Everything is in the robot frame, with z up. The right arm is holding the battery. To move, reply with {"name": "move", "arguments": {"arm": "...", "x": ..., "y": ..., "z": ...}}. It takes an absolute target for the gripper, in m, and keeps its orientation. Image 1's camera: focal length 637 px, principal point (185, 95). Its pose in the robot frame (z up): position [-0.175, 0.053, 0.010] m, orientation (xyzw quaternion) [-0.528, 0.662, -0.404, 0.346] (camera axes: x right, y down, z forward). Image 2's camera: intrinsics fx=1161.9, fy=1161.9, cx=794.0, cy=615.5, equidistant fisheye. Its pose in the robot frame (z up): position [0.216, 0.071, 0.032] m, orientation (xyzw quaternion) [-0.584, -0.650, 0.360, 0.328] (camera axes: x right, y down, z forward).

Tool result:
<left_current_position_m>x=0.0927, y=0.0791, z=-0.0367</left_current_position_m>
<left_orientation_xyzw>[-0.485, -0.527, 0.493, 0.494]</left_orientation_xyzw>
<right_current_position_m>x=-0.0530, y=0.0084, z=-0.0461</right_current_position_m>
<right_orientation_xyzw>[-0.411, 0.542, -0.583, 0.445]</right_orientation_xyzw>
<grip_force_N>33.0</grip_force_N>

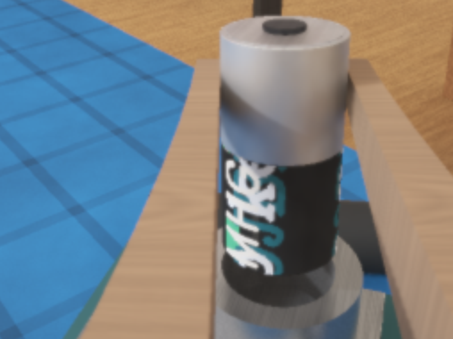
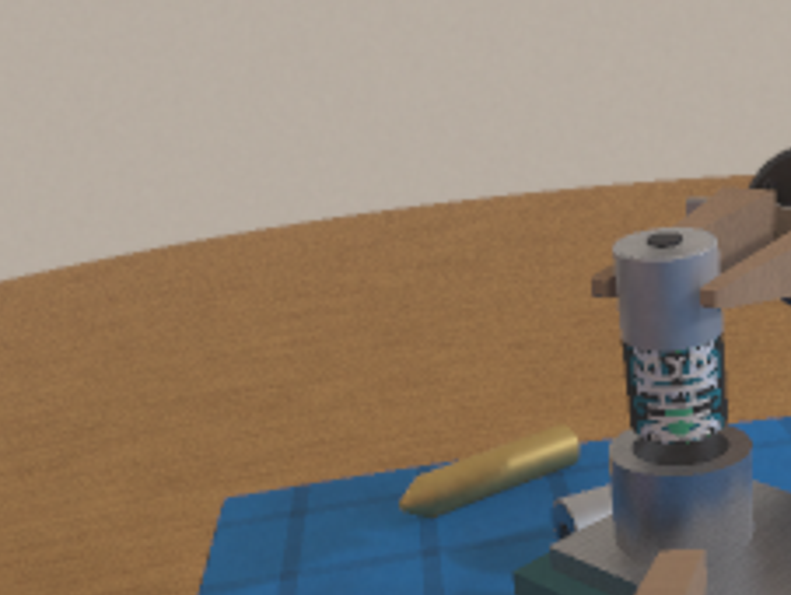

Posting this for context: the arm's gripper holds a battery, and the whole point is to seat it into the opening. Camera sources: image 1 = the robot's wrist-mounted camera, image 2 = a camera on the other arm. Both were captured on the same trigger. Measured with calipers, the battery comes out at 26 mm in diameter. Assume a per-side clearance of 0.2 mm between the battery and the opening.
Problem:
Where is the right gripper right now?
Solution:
x=-0.0530, y=0.0084, z=-0.0461
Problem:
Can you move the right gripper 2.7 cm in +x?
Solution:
{"name": "move", "arguments": {"arm": "right", "x": -0.0260, "y": 0.0084, "z": -0.0461}}
